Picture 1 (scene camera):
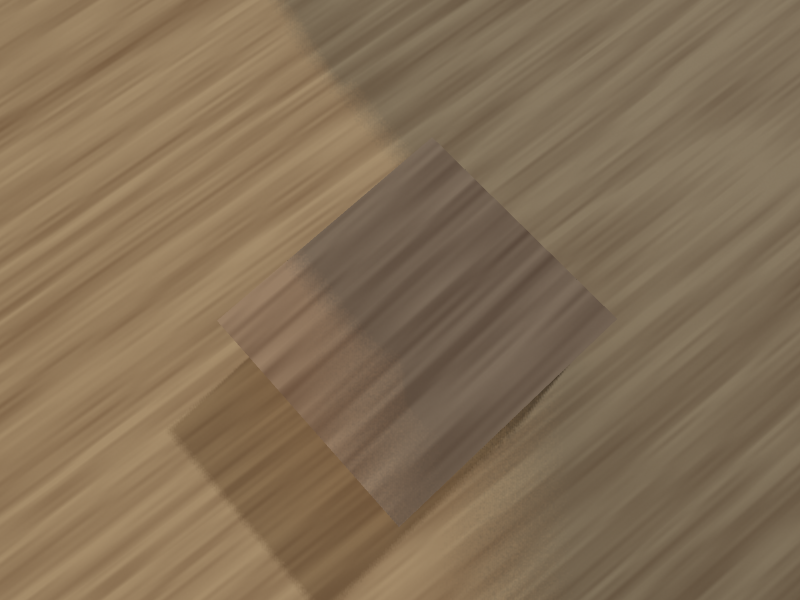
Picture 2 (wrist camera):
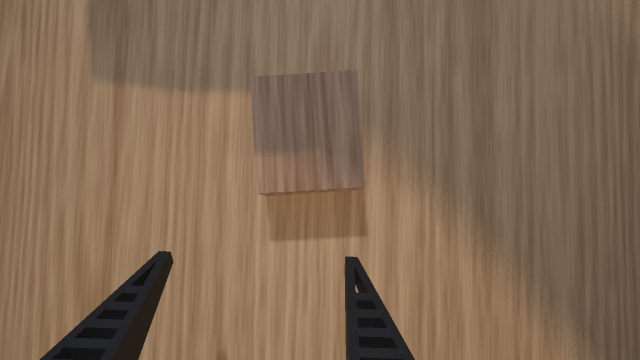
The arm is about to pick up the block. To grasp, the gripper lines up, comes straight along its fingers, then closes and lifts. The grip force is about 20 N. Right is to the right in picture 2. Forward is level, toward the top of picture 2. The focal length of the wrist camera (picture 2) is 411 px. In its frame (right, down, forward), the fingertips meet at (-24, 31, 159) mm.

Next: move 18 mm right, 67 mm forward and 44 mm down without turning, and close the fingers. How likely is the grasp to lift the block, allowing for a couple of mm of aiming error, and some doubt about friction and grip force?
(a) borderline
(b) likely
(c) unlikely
a

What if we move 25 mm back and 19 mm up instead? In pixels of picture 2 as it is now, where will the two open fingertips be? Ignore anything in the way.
(148, 336) and (347, 343)
